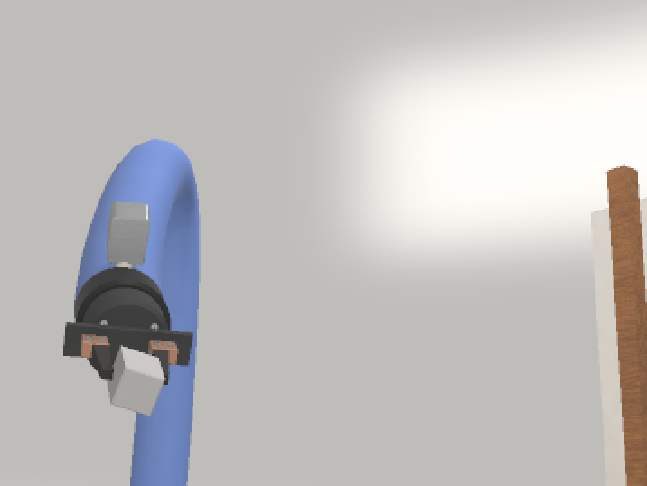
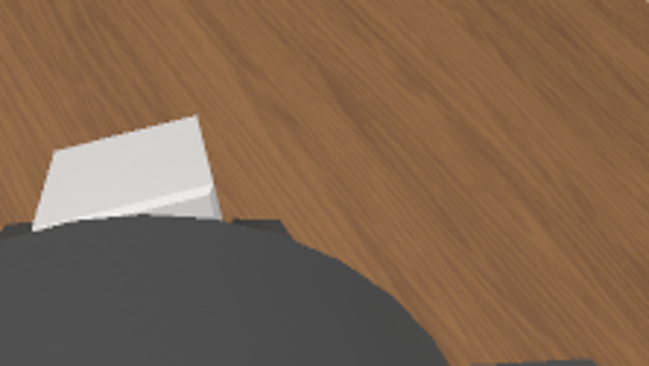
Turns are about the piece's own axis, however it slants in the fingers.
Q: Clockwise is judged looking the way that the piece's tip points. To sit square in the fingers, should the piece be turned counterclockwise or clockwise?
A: clockwise

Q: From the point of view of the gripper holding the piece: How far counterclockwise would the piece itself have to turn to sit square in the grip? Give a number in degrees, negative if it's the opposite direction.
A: -14

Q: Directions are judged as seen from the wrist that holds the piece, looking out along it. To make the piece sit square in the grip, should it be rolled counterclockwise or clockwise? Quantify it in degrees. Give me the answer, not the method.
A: 14° clockwise

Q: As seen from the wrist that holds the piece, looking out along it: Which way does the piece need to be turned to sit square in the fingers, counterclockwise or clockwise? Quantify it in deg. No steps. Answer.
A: 14° clockwise
